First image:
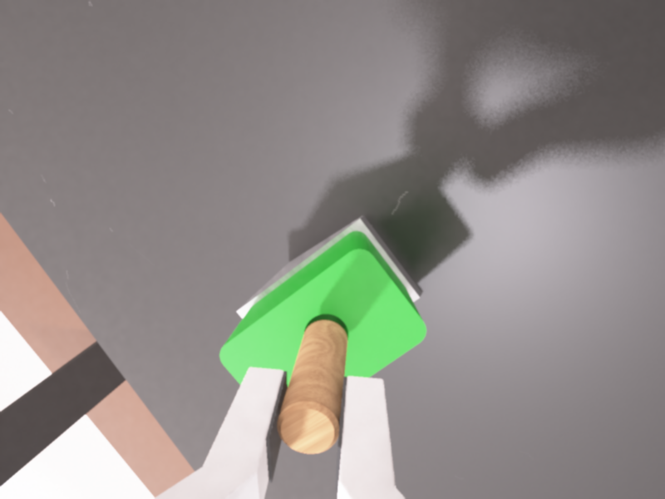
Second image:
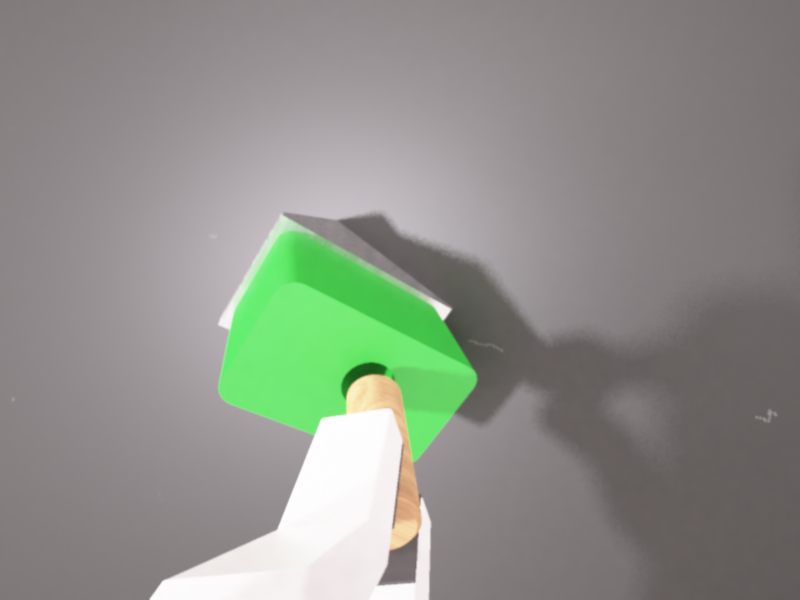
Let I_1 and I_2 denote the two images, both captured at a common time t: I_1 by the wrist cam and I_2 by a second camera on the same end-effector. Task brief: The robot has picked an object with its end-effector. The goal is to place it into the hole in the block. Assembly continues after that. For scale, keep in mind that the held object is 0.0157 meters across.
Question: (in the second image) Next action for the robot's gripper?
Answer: Tilt the object's rear end 6° to the right and 2° away from the viewer, pivoting on its tip. Move the object 1 mm to the left. Then slide it straight in.
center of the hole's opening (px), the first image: (326, 335)
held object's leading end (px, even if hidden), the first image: (325, 338)
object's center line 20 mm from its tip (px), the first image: (319, 370)
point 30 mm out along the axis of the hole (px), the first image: (321, 375)
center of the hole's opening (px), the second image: (368, 385)
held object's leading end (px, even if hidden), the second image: (374, 395)
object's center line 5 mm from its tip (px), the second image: (375, 405)
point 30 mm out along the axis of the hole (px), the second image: (386, 455)
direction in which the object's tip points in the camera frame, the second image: [-0.10, -0.42, 0.90]
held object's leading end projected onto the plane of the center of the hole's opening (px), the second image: (371, 384)
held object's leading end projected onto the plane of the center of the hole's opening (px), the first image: (326, 332)
